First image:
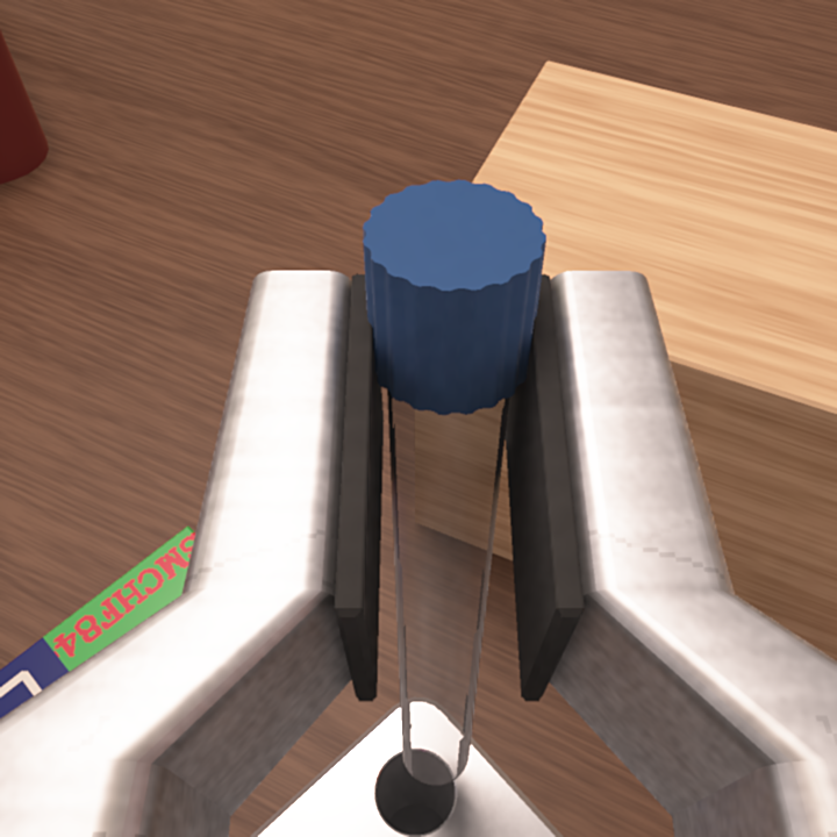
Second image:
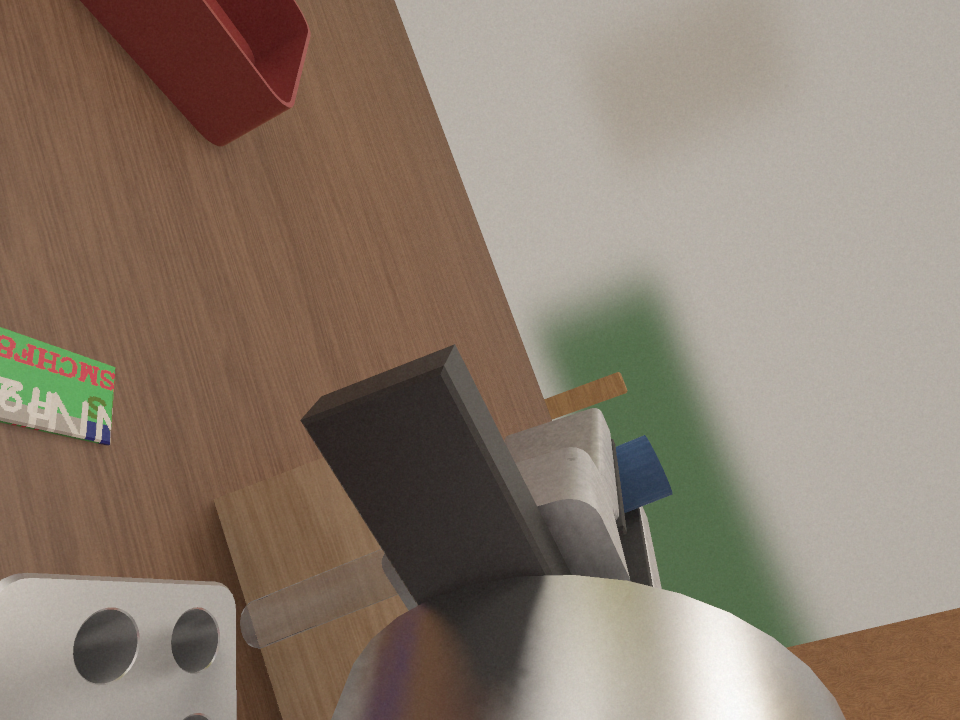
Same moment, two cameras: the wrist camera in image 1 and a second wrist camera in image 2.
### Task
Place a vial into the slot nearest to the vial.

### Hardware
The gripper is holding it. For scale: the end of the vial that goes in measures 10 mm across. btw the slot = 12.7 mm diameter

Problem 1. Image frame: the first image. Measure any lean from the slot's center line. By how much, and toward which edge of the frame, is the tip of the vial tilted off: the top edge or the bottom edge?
7° toward the bottom edge

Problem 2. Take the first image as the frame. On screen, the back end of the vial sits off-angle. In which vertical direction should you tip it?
Down

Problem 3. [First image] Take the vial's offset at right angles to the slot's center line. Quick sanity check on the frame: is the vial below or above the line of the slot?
Above

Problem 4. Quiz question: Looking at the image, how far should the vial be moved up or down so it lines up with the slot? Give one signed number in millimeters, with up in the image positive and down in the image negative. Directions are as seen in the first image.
-3 mm

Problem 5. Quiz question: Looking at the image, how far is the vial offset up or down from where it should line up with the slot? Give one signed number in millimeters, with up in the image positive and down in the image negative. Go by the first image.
+3 mm

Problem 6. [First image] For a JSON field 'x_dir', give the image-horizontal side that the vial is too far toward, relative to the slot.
right

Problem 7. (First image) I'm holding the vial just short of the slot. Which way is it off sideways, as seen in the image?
Right.

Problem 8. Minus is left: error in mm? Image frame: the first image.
3 mm
